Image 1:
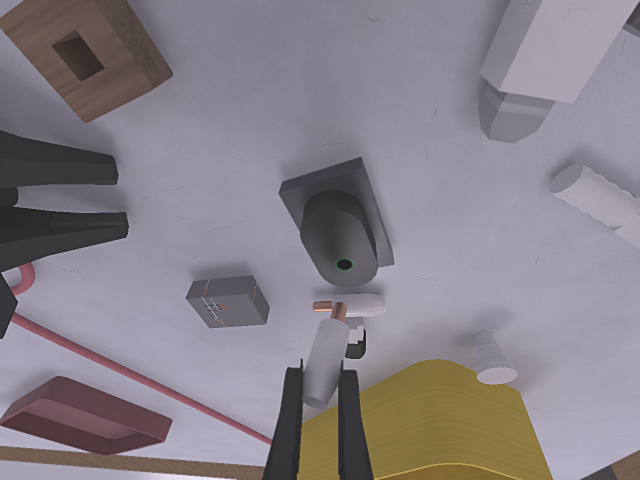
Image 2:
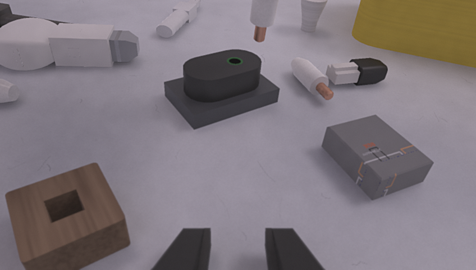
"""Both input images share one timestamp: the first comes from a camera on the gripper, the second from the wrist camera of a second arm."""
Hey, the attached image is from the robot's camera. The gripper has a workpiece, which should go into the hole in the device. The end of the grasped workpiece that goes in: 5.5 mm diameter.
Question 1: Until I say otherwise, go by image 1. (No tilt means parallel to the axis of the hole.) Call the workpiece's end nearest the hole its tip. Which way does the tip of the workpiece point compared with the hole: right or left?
Right

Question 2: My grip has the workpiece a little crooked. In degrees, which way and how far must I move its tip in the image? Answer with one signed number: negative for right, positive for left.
11°

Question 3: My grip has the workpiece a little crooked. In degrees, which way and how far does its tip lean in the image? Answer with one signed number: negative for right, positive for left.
-11°

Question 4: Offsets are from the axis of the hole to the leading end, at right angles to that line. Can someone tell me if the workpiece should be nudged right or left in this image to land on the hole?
It should be nudged right.

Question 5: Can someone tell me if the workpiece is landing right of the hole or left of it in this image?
It's landing left of it.

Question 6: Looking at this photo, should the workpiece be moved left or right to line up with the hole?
It should be moved right.

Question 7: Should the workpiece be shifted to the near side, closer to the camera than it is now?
Yes

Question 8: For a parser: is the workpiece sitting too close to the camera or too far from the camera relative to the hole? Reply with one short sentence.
It is too far from the camera.
